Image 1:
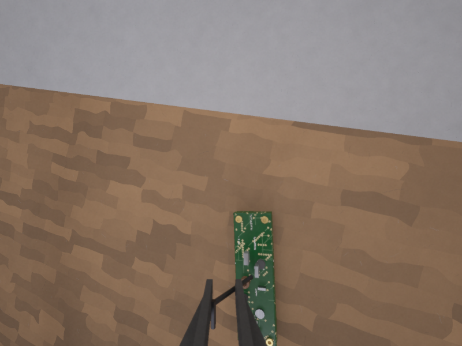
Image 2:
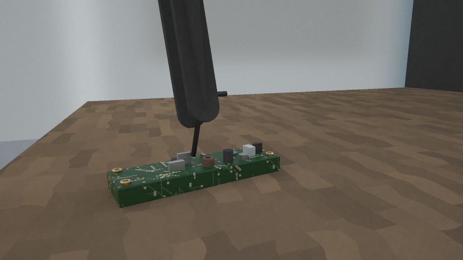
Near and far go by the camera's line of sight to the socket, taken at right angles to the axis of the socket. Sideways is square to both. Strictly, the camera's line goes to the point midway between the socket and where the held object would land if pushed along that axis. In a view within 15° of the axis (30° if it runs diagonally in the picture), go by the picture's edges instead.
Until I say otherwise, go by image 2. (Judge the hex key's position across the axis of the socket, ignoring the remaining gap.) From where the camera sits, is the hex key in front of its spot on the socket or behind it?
behind
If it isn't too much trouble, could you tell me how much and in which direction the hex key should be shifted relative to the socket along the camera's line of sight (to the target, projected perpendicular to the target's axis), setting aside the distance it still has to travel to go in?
3 mm toward the camera
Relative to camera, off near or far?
Far
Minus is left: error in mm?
-10 mm
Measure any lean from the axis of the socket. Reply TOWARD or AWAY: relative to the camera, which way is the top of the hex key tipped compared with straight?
TOWARD
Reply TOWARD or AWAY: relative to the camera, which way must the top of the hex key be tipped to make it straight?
AWAY
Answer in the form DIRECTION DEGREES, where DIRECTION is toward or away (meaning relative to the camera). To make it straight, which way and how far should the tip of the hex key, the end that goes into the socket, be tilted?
toward 21.7
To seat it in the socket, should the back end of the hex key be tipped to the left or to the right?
left
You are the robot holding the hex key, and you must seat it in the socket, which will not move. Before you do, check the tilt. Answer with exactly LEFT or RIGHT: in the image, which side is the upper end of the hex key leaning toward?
RIGHT
